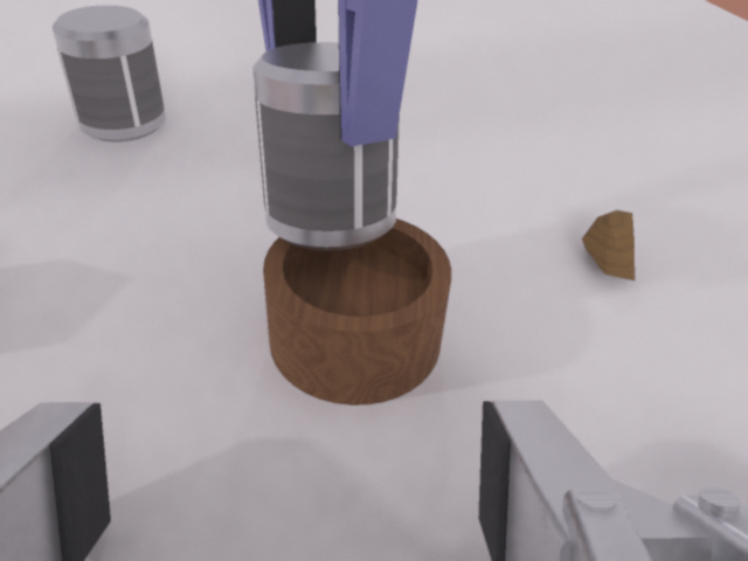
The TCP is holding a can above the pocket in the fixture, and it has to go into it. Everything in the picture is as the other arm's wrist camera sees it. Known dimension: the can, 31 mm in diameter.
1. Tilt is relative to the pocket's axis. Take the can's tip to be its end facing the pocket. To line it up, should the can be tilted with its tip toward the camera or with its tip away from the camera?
Tilt it 9.0° with its tip away from the camera.
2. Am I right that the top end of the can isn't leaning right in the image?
Yes
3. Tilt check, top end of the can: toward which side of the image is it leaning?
Left
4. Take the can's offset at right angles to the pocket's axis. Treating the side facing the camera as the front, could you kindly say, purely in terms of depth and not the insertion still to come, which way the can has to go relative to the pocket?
Toward the front
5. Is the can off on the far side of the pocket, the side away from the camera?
Yes
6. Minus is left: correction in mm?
6.4 mm
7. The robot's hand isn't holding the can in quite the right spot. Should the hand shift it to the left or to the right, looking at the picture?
It should shift it to the right.
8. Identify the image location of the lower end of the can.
[331, 223]
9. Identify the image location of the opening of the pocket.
[358, 264]
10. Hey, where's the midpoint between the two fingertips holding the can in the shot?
[328, 114]
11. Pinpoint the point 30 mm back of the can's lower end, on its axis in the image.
[328, 98]
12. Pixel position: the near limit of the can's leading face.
[329, 250]
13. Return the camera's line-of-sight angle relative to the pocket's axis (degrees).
51.1 degrees
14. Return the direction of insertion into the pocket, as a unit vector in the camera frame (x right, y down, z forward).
[-0.04, 0.76, 0.65]
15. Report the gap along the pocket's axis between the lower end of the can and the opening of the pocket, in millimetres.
2.2 mm
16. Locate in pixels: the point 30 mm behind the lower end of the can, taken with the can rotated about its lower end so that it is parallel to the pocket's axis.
[331, 106]
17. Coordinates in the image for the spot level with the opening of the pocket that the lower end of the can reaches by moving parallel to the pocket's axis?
[331, 231]
